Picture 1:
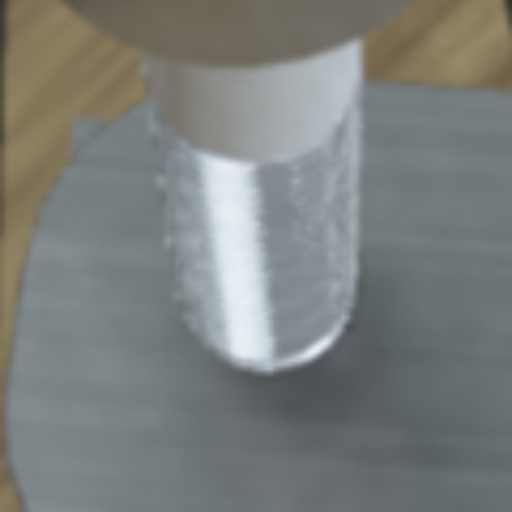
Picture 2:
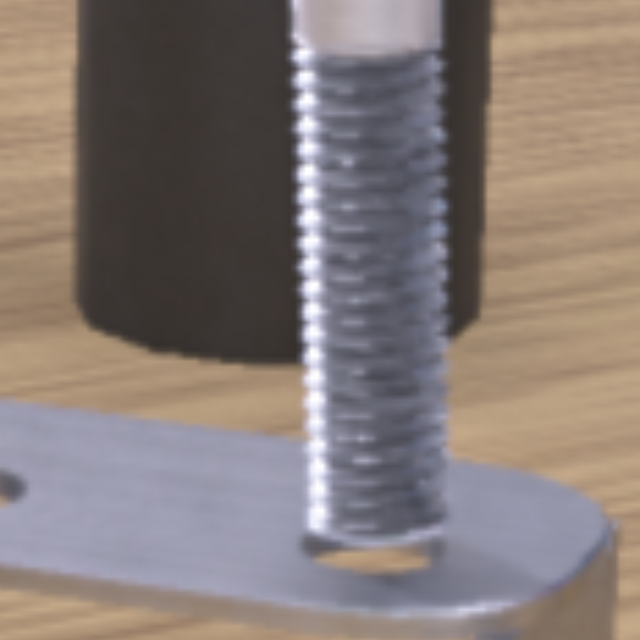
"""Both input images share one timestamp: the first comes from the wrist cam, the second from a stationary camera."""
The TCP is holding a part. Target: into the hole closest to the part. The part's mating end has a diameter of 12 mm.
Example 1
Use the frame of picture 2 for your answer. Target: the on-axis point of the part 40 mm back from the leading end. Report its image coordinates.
(368, 49)

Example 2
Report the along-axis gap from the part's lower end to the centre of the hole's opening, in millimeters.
1.5 mm

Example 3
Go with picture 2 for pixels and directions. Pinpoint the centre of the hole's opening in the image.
(374, 546)

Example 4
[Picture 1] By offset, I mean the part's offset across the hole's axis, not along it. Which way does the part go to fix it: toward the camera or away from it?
Away from the camera, 0.7 mm.

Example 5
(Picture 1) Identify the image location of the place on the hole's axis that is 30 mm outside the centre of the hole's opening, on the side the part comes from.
(236, 128)

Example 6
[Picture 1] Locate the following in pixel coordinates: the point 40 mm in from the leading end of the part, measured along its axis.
(252, 67)

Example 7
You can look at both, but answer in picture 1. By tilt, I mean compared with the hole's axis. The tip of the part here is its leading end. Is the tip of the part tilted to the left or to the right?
The tip is tilted to the left.

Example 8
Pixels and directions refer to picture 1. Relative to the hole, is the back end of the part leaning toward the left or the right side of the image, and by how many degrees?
Toward the right side, 3 degrees

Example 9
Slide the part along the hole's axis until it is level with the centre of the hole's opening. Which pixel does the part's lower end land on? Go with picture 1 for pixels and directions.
(267, 292)

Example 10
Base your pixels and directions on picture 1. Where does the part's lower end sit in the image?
(265, 285)

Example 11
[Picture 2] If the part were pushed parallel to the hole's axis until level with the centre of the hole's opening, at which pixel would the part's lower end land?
(380, 543)

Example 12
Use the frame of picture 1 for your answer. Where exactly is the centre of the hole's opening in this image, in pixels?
(273, 281)

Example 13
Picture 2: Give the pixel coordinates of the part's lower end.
(381, 526)

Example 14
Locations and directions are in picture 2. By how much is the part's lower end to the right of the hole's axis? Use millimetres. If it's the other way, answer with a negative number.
0.6
